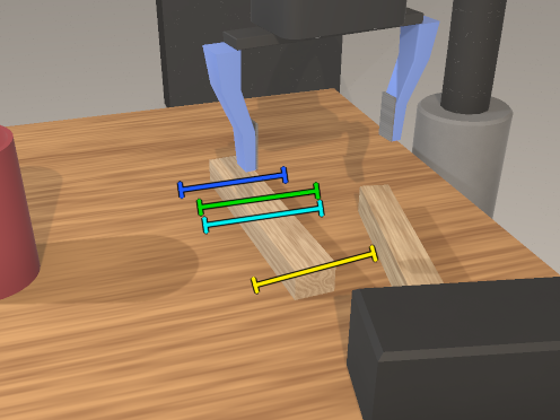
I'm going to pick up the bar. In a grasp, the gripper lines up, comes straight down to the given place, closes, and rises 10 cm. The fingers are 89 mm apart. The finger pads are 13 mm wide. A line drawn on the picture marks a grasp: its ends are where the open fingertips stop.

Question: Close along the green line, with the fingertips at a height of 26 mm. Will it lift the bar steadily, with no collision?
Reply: No.
